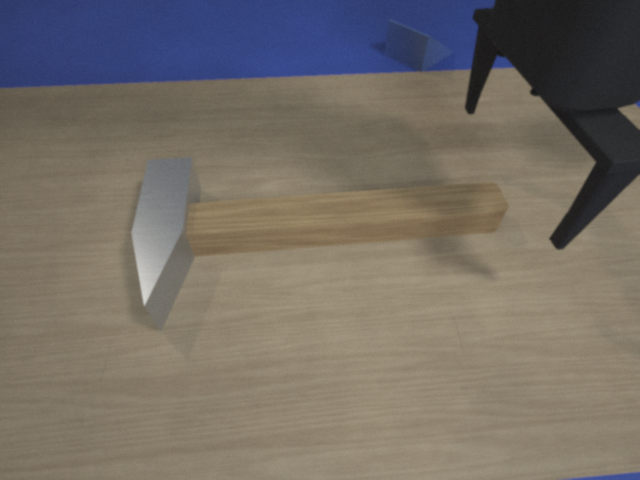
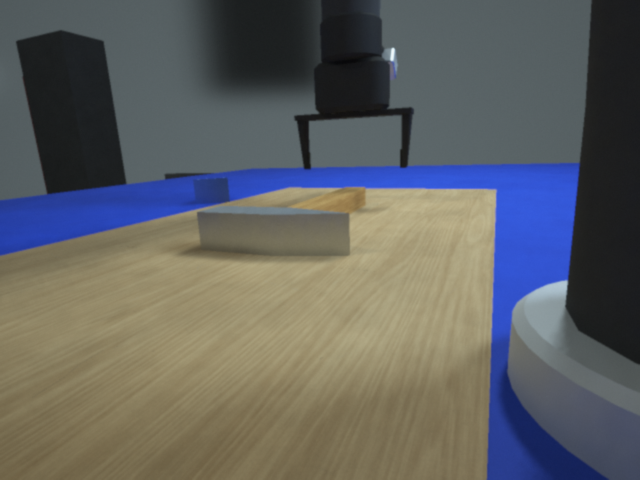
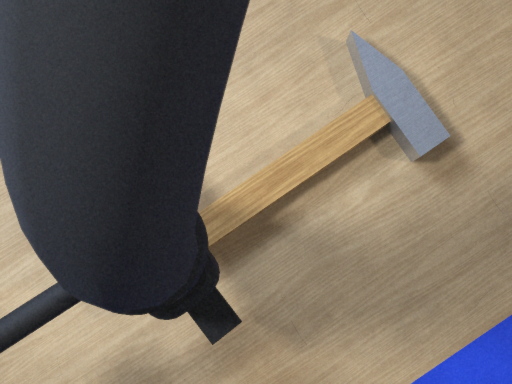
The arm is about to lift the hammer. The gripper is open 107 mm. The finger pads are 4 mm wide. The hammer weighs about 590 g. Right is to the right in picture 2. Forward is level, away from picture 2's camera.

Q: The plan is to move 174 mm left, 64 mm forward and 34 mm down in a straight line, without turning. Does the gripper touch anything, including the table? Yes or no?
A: Yes
